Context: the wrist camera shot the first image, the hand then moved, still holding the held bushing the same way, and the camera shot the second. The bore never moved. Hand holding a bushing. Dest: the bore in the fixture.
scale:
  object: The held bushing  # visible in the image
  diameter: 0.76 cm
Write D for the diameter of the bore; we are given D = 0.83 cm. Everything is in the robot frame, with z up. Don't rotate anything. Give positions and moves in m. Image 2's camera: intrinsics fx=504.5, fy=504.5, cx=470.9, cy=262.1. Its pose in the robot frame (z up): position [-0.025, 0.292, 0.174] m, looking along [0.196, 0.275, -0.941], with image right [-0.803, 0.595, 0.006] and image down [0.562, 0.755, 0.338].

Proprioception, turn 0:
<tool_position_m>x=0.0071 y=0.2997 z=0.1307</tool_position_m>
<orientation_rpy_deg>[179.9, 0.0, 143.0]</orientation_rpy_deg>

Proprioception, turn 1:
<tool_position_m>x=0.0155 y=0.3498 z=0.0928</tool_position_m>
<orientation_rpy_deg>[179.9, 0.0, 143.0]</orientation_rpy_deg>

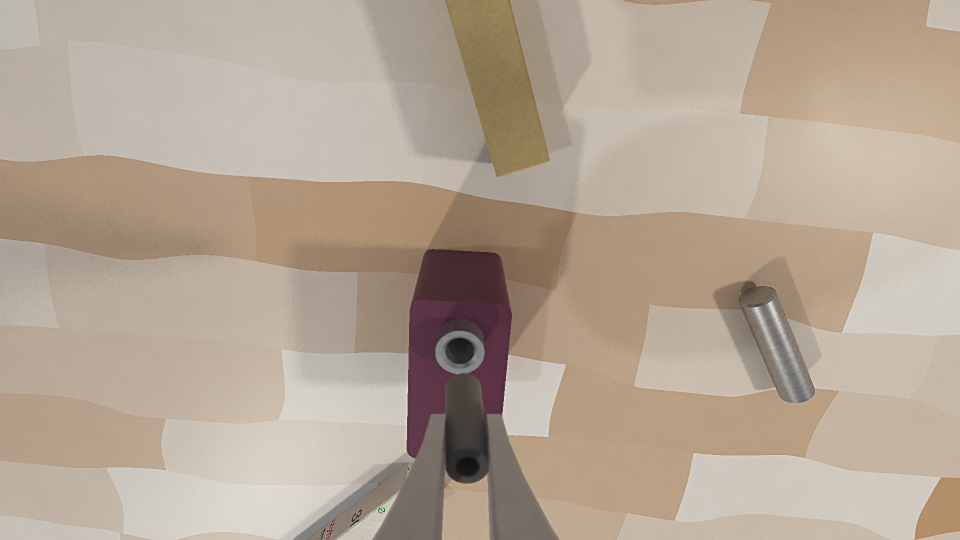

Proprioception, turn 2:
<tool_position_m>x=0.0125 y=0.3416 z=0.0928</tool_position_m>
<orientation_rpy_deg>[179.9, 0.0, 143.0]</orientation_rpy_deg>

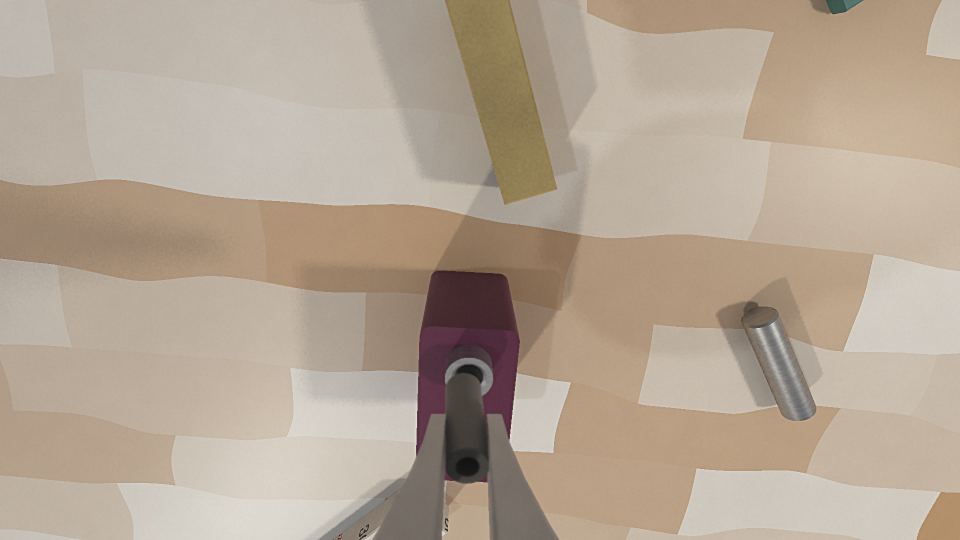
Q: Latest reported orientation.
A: [179.9, 0.0, 143.0]

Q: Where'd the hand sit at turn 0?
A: x=0.0071 y=0.2997 z=0.1307
